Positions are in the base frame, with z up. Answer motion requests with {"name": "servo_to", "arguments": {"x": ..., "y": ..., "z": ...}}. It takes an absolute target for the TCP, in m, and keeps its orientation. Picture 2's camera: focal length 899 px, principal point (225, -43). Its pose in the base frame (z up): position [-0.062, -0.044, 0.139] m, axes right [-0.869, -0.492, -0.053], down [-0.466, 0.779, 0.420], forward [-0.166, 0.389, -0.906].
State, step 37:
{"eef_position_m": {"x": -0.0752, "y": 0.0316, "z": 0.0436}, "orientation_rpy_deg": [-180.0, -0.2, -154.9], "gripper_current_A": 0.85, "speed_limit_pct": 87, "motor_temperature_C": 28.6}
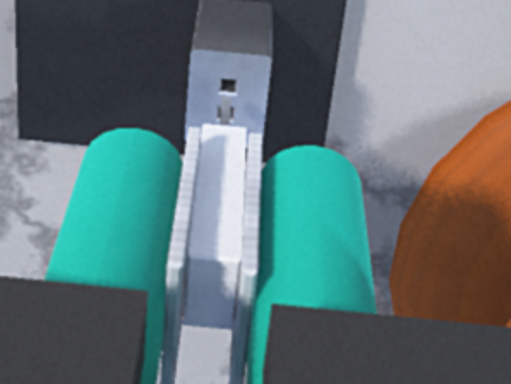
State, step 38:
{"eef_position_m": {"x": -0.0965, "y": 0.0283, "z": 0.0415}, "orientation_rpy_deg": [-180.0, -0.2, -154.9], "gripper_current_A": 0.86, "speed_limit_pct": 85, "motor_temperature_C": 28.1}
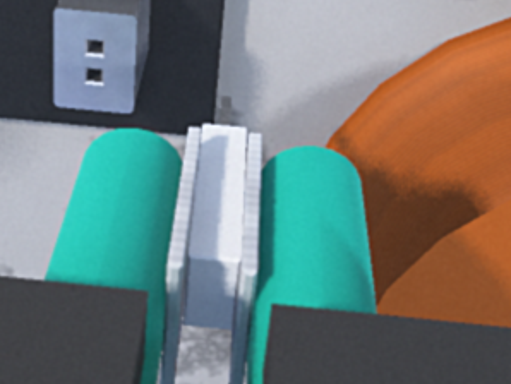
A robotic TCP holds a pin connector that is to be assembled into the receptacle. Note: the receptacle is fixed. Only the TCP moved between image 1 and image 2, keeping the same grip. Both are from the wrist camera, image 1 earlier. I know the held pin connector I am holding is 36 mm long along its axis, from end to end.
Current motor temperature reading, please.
28.1 C
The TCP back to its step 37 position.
{"name": "servo_to", "arguments": {"x": -0.0752, "y": 0.0316, "z": 0.0436}}
